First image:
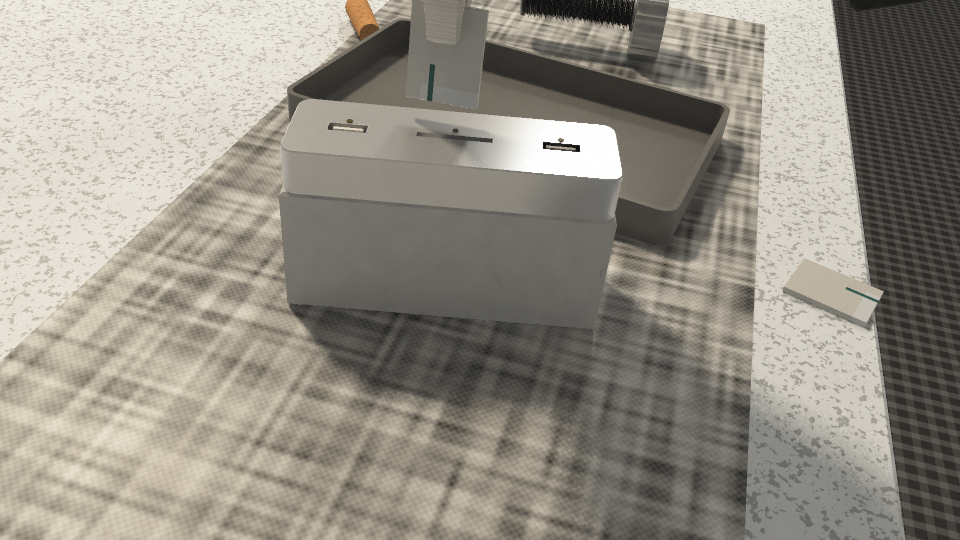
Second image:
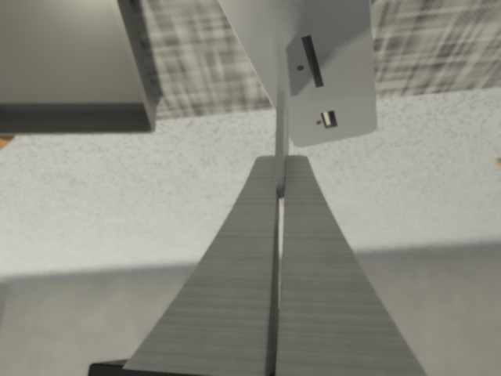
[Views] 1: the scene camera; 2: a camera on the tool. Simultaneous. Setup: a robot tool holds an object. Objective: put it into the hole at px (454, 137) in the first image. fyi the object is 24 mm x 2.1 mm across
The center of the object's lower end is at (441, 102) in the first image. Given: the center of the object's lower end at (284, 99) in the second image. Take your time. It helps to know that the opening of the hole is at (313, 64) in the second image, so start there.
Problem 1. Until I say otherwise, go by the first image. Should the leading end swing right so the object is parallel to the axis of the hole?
yes
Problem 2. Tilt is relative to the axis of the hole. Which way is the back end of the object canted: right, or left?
It's canted right.
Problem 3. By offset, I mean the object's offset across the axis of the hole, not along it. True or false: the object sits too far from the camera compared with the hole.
True
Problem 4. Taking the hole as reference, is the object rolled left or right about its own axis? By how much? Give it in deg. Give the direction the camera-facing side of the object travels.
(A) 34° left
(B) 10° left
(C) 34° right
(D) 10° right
B
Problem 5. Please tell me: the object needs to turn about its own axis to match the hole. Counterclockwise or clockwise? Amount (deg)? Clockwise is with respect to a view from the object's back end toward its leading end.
10° counterclockwise
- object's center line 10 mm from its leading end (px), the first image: (444, 72)
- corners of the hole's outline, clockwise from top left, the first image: (417, 131), (492, 138), (492, 142), (416, 136)
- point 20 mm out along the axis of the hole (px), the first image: (458, 80)
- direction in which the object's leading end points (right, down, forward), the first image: [-0.11, 0.84, 0.53]
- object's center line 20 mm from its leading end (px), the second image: (282, 155)
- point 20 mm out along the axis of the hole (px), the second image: (321, 120)
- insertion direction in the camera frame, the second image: [-0.05, -0.93, 0.37]
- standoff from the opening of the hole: 6 mm
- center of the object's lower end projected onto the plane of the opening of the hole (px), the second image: (282, 83)
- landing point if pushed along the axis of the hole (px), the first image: (440, 119)
